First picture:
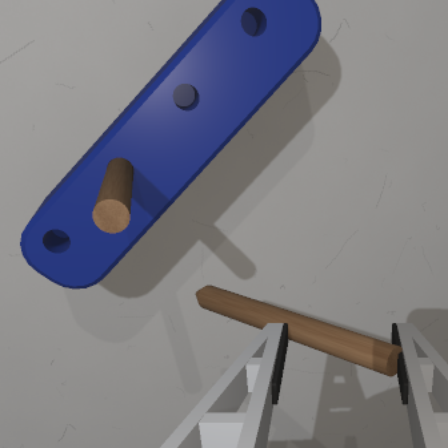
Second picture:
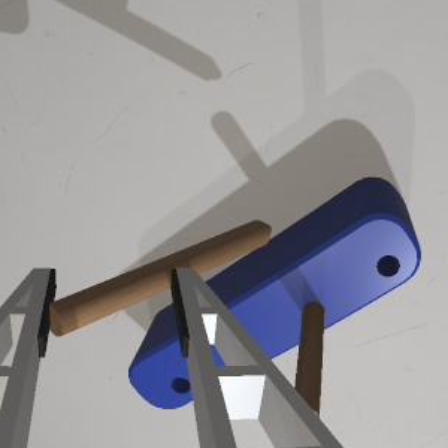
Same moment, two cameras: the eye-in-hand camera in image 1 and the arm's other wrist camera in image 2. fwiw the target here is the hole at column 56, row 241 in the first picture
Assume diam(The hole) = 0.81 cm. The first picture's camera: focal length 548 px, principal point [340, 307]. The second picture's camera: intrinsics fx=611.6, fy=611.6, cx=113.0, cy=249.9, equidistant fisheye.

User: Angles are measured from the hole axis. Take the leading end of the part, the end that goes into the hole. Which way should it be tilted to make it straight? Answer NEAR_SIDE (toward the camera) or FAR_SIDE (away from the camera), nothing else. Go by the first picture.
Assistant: NEAR_SIDE
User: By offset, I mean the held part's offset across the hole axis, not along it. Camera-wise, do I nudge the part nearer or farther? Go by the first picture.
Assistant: nearer
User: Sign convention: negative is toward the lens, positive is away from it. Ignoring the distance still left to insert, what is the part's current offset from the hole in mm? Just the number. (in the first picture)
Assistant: 6.8
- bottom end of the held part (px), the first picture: [198, 293]
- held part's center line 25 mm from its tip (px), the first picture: [251, 311]
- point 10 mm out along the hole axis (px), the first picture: [52, 250]
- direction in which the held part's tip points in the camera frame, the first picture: [-0.79, -0.24, 0.57]
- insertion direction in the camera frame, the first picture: [-0.31, -0.40, 0.86]
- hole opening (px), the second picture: [388, 266]
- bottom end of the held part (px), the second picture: [268, 228]
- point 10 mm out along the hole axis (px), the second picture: [390, 279]
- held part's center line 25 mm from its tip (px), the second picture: [211, 253]
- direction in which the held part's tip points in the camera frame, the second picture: [0.79, -0.29, 0.54]
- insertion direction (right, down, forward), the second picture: [0.31, -0.42, 0.85]
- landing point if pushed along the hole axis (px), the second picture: [273, 205]
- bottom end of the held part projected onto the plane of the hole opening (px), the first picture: [193, 273]
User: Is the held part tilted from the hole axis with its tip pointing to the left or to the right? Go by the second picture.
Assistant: right
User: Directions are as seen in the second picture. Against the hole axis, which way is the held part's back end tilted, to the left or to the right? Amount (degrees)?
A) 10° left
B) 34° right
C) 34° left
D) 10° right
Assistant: C
